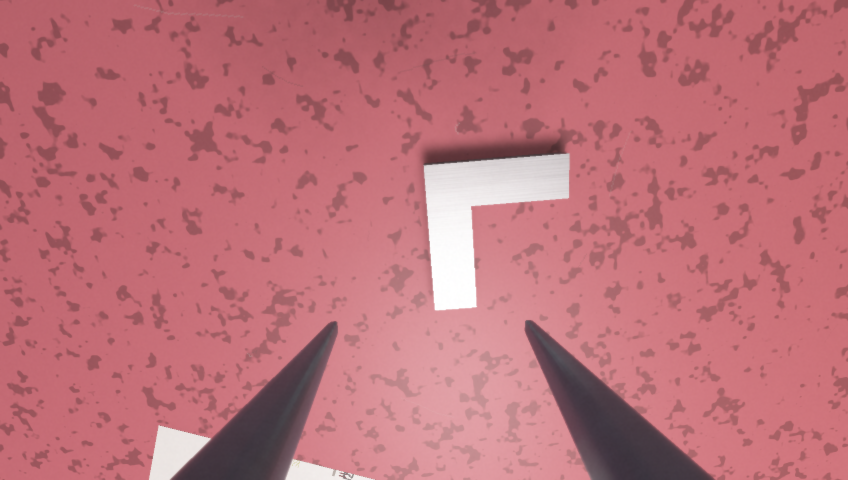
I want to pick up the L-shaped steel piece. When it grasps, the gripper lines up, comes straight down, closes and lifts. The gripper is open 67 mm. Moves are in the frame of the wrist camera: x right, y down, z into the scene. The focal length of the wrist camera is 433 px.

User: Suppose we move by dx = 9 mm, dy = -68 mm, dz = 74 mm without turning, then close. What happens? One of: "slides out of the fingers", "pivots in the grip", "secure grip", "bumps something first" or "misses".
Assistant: bumps something first

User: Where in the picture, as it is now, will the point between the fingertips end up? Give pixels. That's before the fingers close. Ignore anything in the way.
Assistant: (446, 170)

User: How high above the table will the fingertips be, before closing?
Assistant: 4 mm

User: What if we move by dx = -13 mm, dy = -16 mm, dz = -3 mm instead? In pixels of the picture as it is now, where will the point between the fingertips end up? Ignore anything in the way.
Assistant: (394, 283)

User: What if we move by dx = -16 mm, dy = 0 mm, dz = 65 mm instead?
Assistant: (398, 300)

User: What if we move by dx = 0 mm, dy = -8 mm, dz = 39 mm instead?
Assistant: (429, 291)

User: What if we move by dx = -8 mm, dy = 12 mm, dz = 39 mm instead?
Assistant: (411, 335)

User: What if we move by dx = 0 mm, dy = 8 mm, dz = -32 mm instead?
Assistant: (433, 375)

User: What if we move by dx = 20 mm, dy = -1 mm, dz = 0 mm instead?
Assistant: (486, 322)

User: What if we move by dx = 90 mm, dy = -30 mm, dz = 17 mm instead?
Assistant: (656, 242)

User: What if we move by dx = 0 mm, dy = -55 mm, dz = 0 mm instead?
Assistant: (431, 173)
